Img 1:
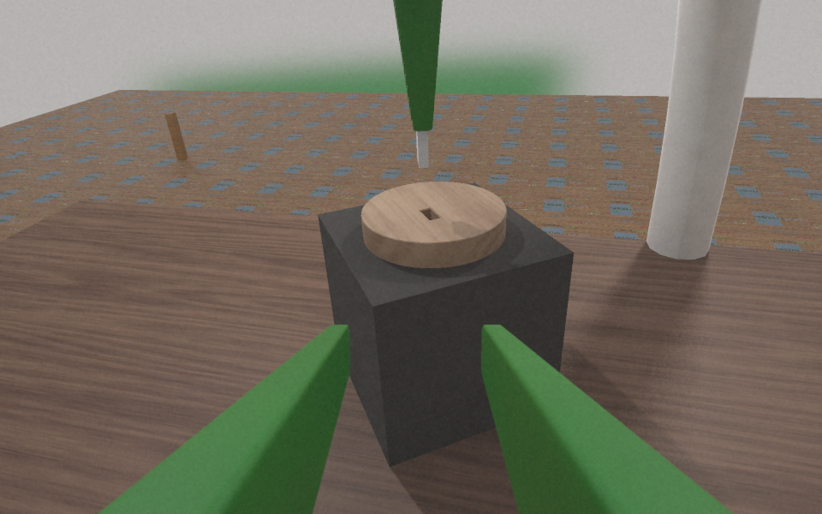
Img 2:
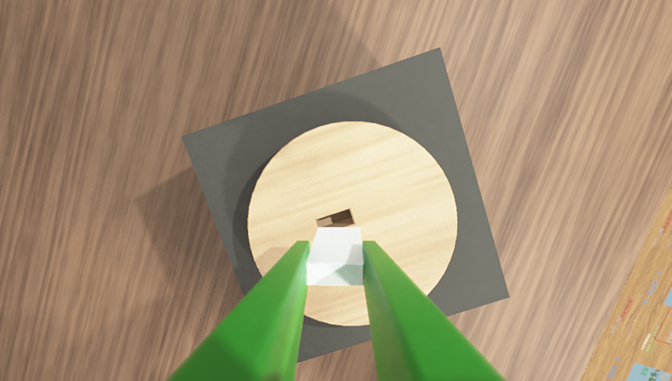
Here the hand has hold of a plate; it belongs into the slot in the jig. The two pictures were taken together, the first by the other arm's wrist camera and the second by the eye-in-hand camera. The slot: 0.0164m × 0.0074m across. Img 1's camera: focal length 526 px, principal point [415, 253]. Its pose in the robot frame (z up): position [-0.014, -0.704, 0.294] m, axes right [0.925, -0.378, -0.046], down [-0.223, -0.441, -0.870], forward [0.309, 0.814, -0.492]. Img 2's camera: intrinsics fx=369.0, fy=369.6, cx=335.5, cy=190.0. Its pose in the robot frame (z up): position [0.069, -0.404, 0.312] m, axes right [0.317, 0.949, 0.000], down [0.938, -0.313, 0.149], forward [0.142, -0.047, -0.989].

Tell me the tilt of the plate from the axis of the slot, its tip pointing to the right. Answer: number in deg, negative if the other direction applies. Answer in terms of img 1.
0
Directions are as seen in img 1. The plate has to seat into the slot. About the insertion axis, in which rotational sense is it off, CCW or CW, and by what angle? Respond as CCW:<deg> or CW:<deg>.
CW:18
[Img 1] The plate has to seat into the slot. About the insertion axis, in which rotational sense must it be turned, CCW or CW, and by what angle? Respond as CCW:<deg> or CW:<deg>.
CCW:18
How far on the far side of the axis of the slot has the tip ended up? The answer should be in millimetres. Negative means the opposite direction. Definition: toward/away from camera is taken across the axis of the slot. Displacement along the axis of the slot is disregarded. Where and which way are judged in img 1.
1.5
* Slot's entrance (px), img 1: [430, 213]
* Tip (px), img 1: [423, 163]
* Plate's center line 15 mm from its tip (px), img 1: [422, 140]
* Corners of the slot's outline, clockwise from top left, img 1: [420, 210], [430, 208], [440, 217], [429, 219]
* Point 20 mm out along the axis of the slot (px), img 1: [429, 185]
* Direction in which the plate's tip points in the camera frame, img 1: [0.04, 0.85, 0.52]
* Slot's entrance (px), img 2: [334, 222]
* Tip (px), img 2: [339, 235]
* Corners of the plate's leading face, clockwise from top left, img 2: [318, 227], [359, 227], [359, 243], [318, 243]
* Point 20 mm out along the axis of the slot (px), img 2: [334, 233]
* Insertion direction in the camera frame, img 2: [0.00, -0.15, 0.99]
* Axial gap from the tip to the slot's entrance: 34.0 mm
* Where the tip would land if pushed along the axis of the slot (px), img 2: [338, 215]
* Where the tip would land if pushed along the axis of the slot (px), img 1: [425, 213]
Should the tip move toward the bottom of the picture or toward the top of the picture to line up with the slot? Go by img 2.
Down
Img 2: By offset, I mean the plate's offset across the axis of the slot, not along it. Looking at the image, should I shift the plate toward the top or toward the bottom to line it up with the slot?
Shift it toward the bottom of the image.
